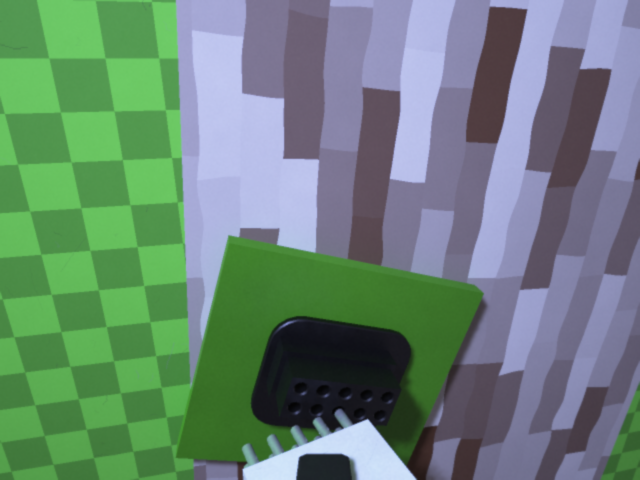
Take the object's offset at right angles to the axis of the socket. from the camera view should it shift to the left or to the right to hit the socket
to the right
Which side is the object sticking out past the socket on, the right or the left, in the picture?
left
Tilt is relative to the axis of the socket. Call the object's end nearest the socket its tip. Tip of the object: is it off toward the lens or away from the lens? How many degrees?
Toward the lens, 3.5°
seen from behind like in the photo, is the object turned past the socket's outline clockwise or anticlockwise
anticlockwise
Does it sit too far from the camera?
Yes.
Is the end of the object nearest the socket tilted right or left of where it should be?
left
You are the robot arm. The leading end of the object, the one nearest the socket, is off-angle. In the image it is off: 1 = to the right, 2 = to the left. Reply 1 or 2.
2
